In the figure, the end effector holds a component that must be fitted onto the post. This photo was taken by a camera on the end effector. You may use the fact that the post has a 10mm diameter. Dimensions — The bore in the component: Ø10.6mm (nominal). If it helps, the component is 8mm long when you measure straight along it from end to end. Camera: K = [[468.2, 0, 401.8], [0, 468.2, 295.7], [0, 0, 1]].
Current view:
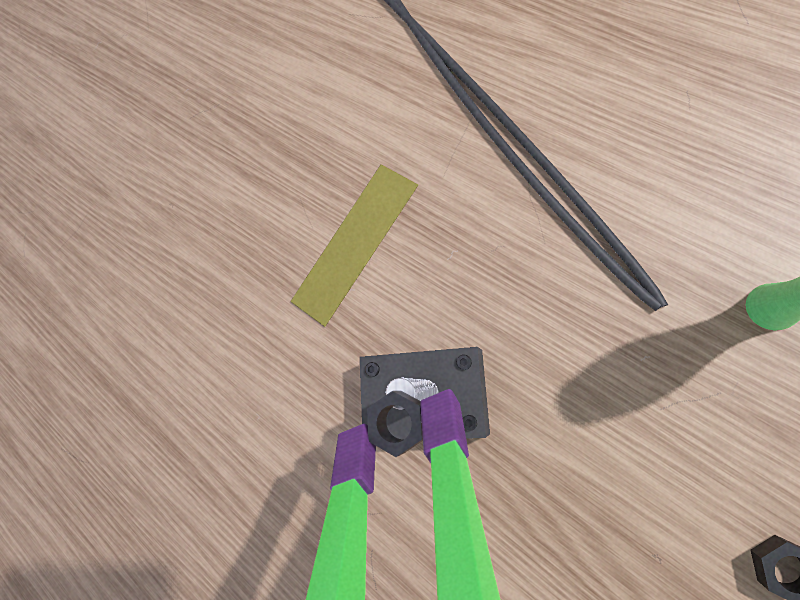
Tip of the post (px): [400, 393]
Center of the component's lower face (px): [402, 421]
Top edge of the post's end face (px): [398, 378]
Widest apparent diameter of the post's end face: 31 px
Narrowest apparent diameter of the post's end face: 29 px
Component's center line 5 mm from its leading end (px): [397, 422]
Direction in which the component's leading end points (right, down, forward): [0.30, 0.17, 0.94]
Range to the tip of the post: 14.9 cm
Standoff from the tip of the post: 2 mm
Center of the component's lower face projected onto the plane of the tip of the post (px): [404, 420]
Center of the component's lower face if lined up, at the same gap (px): [398, 393]
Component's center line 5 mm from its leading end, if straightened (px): [397, 422]
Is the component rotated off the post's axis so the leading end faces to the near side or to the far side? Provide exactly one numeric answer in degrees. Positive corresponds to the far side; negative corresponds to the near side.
-1
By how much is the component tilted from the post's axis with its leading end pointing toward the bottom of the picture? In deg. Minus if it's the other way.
-1
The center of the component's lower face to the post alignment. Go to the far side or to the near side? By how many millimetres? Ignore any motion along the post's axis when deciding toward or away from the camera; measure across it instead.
0 mm
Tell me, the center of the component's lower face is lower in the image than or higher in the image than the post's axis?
Lower
